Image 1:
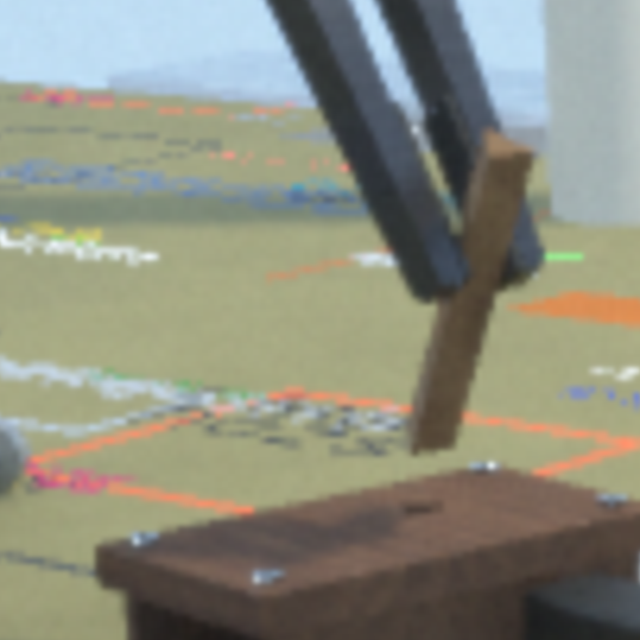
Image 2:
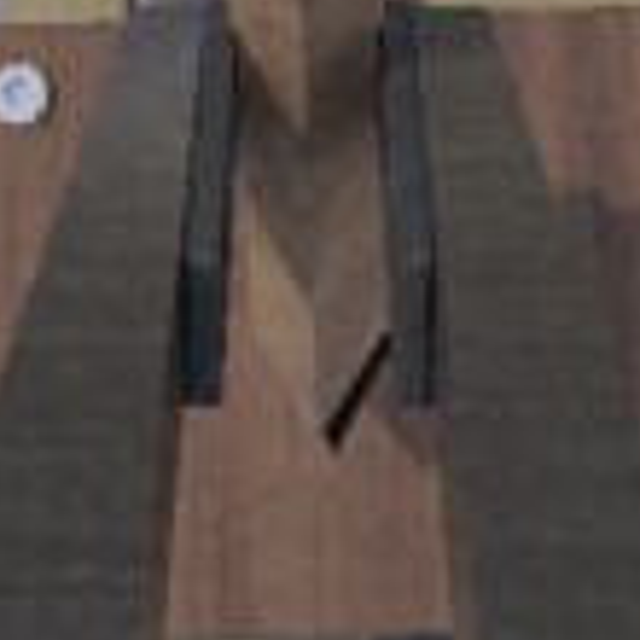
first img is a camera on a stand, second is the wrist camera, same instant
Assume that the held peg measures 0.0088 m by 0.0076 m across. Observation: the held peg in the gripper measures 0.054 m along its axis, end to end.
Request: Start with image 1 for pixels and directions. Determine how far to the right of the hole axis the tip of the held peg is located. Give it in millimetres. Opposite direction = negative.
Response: 1

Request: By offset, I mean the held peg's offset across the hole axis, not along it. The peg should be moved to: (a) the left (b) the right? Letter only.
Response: a

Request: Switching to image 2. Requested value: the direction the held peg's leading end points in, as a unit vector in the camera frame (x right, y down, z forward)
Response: [0.02, 0.67, 0.74]

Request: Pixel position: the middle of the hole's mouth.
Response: [333, 374]

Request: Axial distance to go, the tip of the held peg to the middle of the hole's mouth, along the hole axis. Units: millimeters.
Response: 10 mm

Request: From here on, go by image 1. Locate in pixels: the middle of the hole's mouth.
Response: [420, 508]

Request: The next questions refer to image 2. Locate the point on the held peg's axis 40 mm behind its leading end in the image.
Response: [305, 27]

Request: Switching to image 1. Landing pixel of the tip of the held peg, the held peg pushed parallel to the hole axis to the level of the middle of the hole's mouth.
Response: [425, 507]

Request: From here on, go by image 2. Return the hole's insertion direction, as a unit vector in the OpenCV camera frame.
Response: [0.01, 0.30, 0.95]

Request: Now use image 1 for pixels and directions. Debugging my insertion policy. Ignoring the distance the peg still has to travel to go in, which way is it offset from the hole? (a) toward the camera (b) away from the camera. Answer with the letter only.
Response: b

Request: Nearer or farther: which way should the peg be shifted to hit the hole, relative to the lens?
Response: Nearer

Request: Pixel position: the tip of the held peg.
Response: [423, 443]

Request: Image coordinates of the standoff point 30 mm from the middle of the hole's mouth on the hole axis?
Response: [413, 321]

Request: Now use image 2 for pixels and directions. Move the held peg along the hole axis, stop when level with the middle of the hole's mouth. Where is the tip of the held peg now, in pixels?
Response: [317, 374]

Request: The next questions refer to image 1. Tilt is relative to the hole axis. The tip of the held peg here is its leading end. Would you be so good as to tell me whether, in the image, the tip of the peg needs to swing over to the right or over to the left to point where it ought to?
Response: It needs to swing 15° over to the right.

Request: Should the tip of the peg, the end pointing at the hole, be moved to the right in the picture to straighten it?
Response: Yes

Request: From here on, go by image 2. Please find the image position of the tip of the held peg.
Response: [317, 368]

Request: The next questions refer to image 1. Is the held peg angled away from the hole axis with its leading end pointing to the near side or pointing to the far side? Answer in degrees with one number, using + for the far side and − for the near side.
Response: 20

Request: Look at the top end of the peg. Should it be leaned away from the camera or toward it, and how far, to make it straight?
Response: Away from the camera, 20 degrees

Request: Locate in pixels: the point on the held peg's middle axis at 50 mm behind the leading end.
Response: [497, 167]
